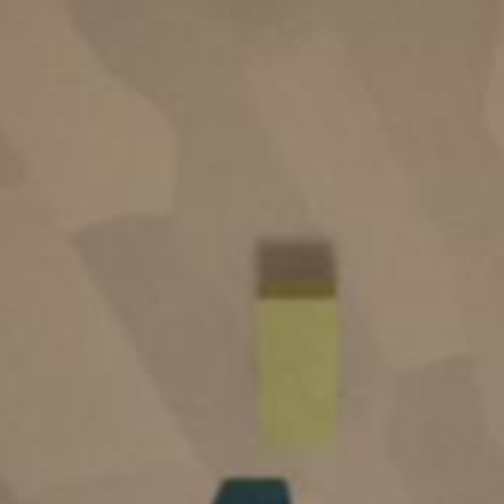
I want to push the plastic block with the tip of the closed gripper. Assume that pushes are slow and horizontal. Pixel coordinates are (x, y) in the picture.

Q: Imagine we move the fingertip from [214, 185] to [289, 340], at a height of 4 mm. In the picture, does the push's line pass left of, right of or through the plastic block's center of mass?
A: Through it

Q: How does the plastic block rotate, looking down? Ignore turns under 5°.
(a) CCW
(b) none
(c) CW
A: b
